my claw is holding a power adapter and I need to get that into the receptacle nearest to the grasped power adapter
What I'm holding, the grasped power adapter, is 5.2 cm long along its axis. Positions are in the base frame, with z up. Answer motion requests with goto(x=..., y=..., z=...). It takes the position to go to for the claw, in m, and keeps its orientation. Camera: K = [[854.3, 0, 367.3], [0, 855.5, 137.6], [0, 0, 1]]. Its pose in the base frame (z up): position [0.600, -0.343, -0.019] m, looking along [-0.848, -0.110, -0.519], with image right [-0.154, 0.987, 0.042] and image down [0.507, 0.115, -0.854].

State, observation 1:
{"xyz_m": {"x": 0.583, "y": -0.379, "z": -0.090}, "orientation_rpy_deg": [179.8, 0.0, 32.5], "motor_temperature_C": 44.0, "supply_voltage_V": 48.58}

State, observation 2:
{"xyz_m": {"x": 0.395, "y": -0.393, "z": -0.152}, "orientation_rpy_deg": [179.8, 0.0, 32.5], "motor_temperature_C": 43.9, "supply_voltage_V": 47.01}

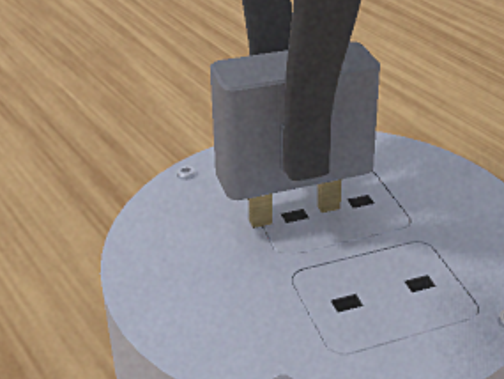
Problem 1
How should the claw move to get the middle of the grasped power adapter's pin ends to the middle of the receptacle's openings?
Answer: goto(x=0.389, y=-0.384, z=-0.152)

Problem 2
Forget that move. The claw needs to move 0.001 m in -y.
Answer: goto(x=0.395, y=-0.394, z=-0.152)

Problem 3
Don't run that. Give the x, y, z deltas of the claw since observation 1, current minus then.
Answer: {"x": -0.188, "y": -0.014, "z": -0.062}
